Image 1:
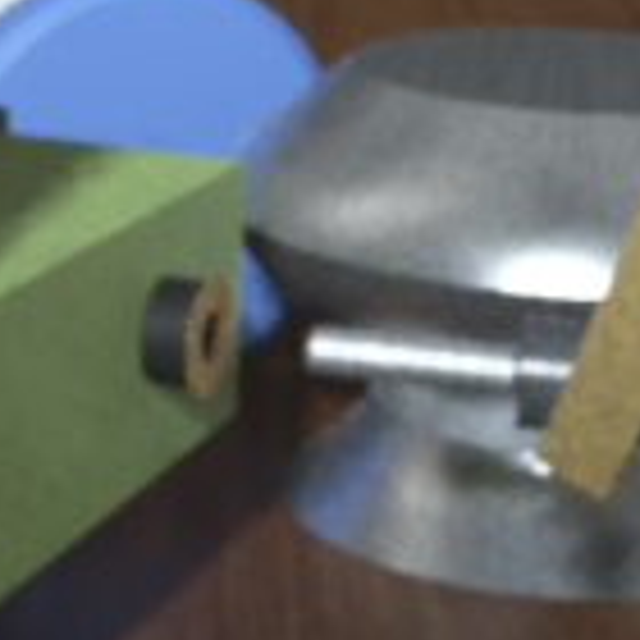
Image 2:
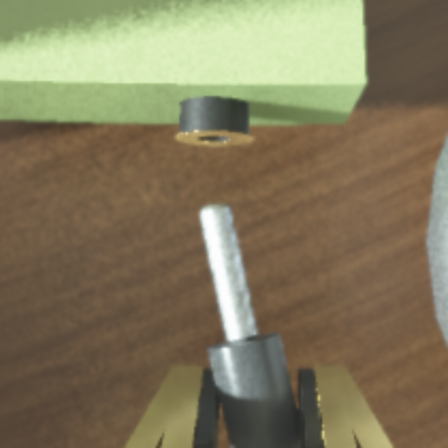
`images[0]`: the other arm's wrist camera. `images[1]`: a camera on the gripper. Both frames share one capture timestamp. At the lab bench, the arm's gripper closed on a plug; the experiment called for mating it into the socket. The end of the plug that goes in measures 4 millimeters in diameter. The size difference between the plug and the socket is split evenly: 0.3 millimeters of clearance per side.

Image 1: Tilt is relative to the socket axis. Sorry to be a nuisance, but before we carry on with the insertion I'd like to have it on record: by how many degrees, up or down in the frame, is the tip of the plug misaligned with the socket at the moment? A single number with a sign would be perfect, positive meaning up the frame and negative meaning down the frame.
-2°
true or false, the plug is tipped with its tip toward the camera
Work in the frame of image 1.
true
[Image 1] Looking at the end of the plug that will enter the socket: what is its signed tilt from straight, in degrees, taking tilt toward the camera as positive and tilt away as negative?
12°
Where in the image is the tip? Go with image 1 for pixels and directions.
(308, 348)
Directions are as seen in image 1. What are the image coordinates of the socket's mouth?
(210, 336)
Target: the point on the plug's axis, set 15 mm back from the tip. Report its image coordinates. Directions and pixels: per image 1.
(485, 368)
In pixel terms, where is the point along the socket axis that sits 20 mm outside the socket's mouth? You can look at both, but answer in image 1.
(432, 368)
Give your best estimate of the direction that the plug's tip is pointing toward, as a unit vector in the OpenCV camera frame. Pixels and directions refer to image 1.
[-0.99, -0.09, 0.10]
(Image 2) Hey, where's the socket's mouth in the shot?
(214, 138)
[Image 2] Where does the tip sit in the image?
(214, 205)
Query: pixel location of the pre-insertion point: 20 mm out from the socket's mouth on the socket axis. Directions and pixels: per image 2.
(212, 290)
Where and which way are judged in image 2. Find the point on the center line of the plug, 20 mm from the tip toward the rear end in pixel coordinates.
(247, 355)
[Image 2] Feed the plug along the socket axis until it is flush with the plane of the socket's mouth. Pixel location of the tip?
(215, 138)
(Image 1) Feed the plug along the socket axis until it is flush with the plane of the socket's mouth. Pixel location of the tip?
(210, 334)
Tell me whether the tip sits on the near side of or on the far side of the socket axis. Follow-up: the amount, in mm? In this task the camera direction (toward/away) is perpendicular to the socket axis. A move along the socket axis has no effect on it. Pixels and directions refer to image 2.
0 mm
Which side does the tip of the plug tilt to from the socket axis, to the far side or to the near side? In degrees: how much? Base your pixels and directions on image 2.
1° to the near side
